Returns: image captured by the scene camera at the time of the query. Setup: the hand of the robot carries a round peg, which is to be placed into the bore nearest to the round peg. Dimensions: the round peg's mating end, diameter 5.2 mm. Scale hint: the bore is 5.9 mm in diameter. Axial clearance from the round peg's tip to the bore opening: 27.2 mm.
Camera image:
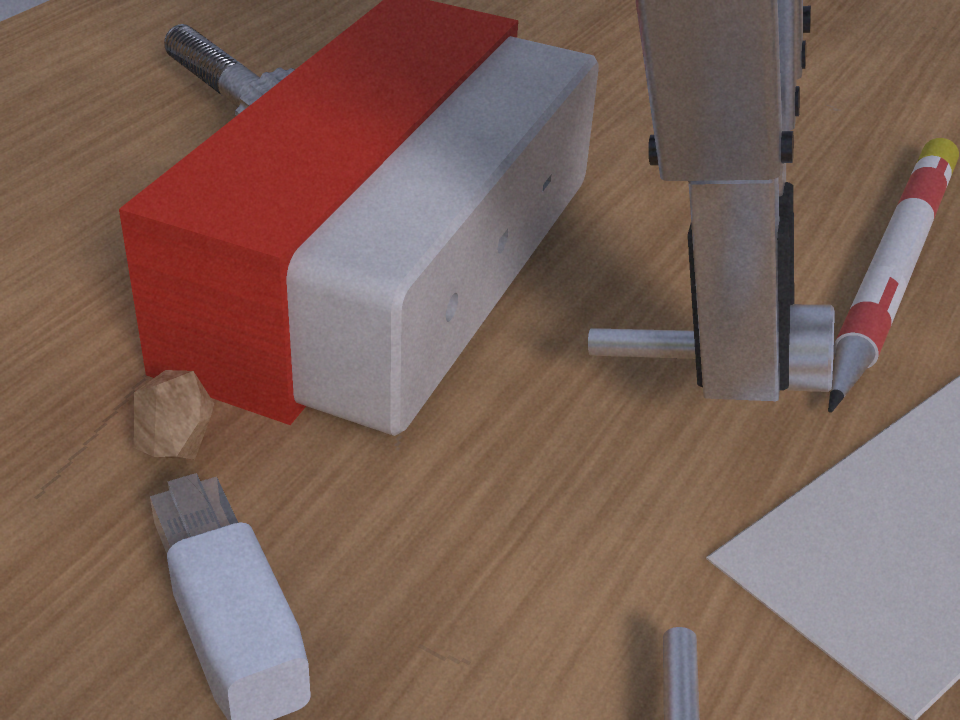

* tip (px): (590, 341)
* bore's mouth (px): (452, 307)
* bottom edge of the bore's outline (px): (447, 321)
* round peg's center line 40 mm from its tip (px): (808, 347)
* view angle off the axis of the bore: 72°
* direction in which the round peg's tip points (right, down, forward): [-0.95, -0.03, 0.30]
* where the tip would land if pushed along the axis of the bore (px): (460, 302)
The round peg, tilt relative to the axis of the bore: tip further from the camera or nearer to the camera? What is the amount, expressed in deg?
further, 1°
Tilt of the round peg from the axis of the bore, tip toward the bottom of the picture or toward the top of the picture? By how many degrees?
down, 15°
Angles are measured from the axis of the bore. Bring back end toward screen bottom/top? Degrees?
Toward screen bottom, 15°
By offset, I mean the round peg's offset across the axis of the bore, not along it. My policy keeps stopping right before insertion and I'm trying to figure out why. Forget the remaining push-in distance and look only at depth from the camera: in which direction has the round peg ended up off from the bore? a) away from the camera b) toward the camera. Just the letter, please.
a
